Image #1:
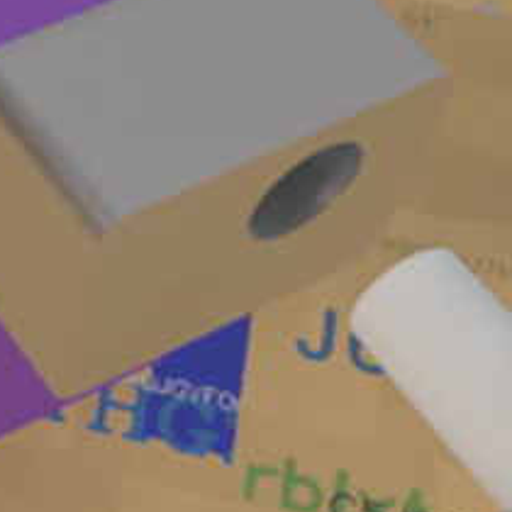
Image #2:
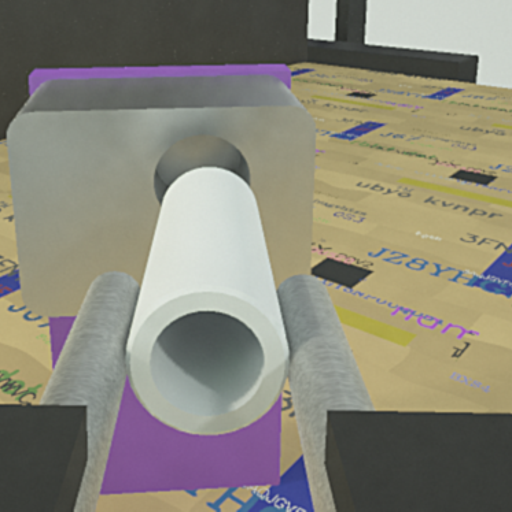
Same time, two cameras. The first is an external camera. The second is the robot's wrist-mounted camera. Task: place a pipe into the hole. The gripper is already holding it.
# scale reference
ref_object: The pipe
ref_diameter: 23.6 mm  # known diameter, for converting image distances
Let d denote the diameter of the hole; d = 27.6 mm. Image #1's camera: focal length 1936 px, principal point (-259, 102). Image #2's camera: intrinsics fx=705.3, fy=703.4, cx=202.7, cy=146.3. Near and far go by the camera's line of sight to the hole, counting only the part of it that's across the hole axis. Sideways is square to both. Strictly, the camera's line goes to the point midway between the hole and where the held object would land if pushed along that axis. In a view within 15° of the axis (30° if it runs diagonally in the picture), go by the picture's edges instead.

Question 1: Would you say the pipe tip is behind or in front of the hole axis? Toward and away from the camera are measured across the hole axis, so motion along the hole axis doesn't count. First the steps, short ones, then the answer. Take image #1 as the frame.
Image #1: tip at (403, 294), hole at (306, 191)
Image #2: tip at (209, 214), hole at (202, 181)
Let g be the gap along the axis, d the offset away from image #1's camera, and s the offset to the right in image #1
s ≈ 0.9 mm
In image #1 it looks 25.9 mm out along the axis: 0.93 g + 0.37 d = 25.9
In image #2 it looks 8.2 mm out along the axis: 0.34 g + 0.85 d - 0.41 s = 8.2
Solving: g = 28.4 mm, d = -1.3 mm
Final answer: In front
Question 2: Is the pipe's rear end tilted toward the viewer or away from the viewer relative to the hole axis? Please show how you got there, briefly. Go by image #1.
If it were straight, the pipe would be seen about 72° from end-on
It's seen about 65° from end-on
Its rear end leans 72 - 65 = 7° toward the viewer, so its tip points away from the viewer
Final answer: Toward
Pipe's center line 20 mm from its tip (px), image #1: (472, 373)
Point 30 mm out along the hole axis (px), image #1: (407, 305)
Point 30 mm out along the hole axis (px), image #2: (210, 223)
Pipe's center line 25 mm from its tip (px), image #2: (209, 249)
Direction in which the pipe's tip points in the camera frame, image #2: [0.01, -0.20, 0.98]
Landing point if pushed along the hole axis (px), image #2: (202, 176)
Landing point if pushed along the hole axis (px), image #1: (308, 186)
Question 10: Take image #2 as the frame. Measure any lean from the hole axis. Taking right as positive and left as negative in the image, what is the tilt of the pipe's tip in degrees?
3°
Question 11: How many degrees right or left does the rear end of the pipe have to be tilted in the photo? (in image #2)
3° right.
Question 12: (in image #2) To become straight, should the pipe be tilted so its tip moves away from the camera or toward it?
It should be tilted so its tip moves toward the camera.
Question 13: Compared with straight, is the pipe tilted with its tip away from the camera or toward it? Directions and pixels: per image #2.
It's tilted with its tip away from the camera.
